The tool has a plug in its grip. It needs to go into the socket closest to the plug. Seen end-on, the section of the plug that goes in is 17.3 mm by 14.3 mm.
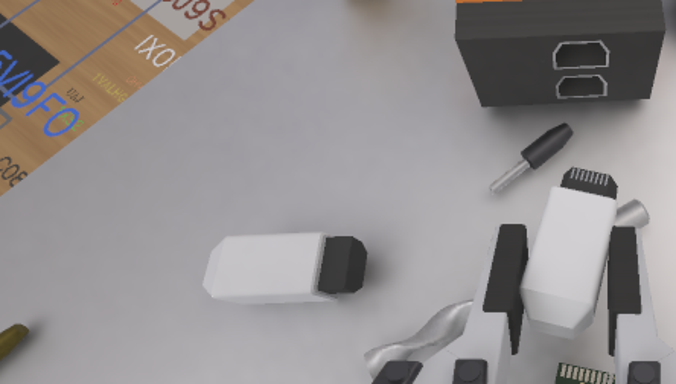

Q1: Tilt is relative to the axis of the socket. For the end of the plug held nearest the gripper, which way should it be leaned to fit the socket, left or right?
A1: right
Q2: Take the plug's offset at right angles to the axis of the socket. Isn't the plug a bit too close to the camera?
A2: No
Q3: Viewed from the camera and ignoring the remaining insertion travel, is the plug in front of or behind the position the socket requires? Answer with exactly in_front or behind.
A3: behind
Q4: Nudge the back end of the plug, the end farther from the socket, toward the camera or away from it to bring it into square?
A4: Away from it
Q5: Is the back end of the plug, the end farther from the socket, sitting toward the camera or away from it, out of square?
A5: Toward the camera
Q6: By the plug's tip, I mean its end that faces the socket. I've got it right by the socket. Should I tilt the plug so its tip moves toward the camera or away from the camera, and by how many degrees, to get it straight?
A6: Tip toward the camera, 10°
